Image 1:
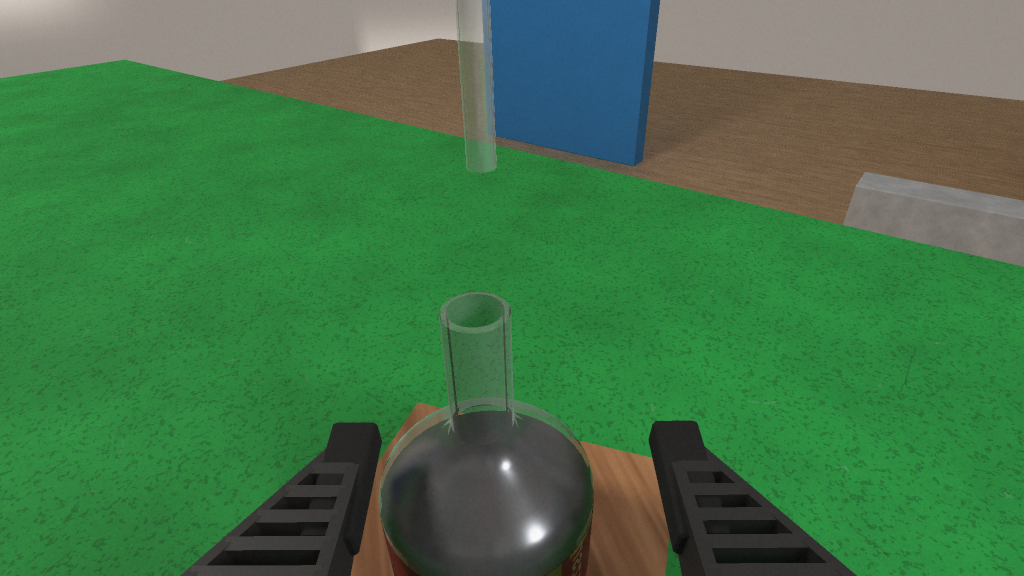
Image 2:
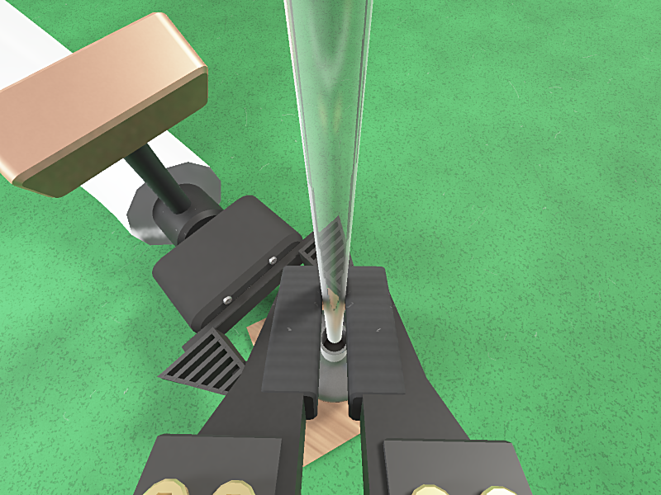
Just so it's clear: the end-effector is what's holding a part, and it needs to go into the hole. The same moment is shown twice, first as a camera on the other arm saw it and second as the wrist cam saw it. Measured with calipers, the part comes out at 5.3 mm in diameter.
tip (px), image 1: (481, 167)
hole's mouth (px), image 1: (474, 310)
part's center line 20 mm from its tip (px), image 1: (474, 44)
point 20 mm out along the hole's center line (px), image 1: (468, 218)
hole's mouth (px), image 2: (334, 338)
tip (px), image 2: (334, 335)
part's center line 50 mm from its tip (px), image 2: (333, 294)
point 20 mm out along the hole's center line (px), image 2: (334, 329)
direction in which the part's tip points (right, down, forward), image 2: [0.02, 0.45, 0.89]
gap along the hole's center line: 28.7 mm
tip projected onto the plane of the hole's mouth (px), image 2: (334, 346)
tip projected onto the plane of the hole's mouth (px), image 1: (488, 302)
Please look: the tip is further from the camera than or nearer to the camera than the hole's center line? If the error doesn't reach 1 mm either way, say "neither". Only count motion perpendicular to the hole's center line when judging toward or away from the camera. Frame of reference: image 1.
further
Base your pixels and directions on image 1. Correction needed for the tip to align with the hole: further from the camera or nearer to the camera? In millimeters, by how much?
nearer, 2.3 mm
